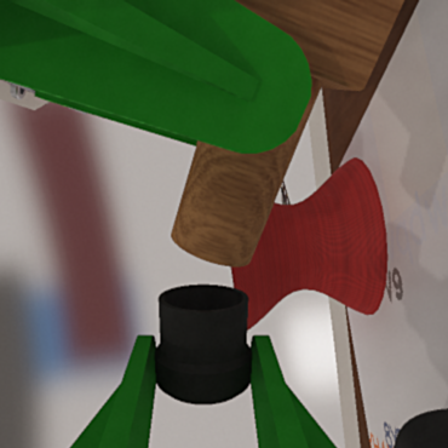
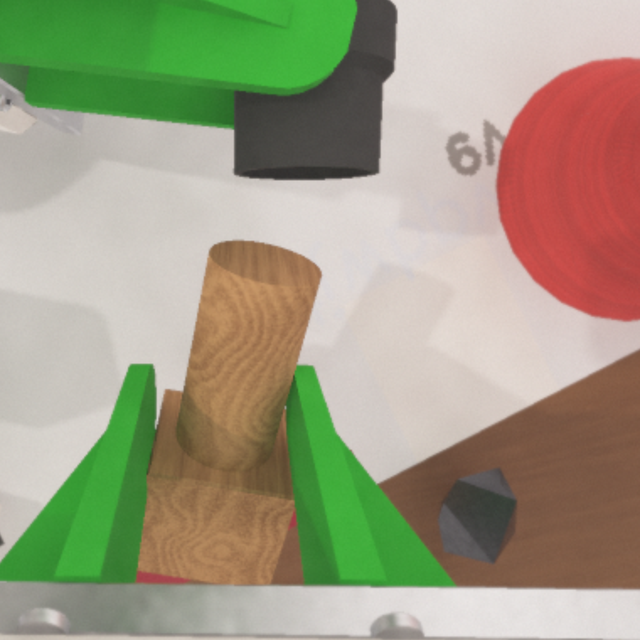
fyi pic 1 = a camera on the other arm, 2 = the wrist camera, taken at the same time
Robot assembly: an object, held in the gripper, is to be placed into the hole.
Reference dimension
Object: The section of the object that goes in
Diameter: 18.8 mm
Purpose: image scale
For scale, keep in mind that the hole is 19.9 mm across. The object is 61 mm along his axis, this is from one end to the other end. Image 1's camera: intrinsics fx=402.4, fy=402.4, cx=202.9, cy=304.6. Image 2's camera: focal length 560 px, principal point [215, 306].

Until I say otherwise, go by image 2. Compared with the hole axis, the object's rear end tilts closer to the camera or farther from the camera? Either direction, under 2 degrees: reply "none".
farther
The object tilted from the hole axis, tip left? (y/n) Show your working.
Tip at [265, 261]
50 mm back along its center line: [212, 490]
If it were straight, that would be at [260, 547]
The difference has a component of 55.2 px left
At about 5.31 px/mm, that's 55.2 / 5.31 = 10.4 mm
Its rear end leans asin(10.4 / 50) = 12° that way, so its tip points right
Answer: no
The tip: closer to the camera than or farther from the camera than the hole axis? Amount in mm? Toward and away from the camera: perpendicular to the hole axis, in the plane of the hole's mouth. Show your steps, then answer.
Image 2: tip at [265, 261], hole at [305, 173]
Image 1: tip at [211, 246], hole at [203, 296]
Let g be the gap along the axis, d the offset away from image 2's camera, and s the offset to the right in image 2
s ≈ -6.0 mm
In image 2 it looks 13.8 mm out along the axis: 1.0 g + 0.1 d = 13.8
In image 1 it looks 1.8 mm across the axis (right is positive): 0.99 d - 0.11 s = 1.8
Solving: g = 13.7 mm, d = 1.2 mm
Answer: 1.2 mm farther
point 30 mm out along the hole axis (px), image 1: [203, 169]
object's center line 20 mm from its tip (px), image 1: [242, 156]
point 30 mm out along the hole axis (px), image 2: [300, 361]
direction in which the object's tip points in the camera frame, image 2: [0.18, -0.89, -0.43]
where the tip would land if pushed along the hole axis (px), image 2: [267, 174]
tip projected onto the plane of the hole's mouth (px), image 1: [210, 304]
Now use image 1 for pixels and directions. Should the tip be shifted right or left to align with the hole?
left
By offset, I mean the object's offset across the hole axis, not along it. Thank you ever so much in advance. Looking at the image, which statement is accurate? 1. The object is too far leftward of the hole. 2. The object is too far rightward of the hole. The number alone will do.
2
